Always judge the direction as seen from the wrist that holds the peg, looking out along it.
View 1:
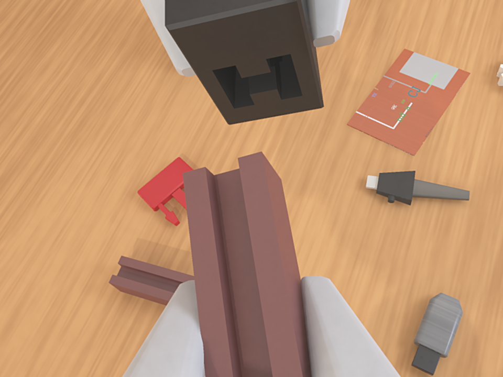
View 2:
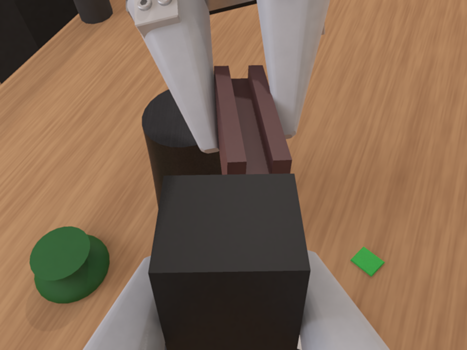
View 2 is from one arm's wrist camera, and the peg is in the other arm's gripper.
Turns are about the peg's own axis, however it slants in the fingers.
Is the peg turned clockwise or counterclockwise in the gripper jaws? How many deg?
16° counterclockwise
